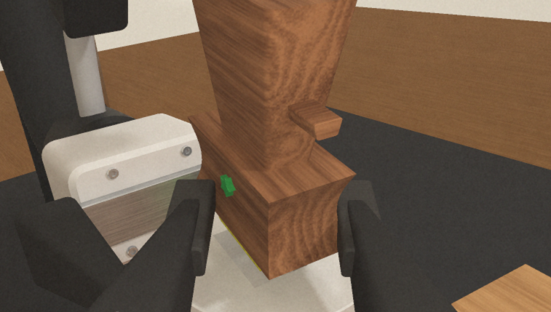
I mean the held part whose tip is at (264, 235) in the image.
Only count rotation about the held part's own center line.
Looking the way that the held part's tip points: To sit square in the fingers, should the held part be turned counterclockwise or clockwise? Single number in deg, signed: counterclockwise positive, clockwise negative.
-30.0

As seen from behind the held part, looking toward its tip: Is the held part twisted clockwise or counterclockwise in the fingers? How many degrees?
Counterclockwise, 30.0°

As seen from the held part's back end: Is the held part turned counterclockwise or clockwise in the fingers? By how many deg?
Counterclockwise, 30.0°

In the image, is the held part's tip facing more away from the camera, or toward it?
Away
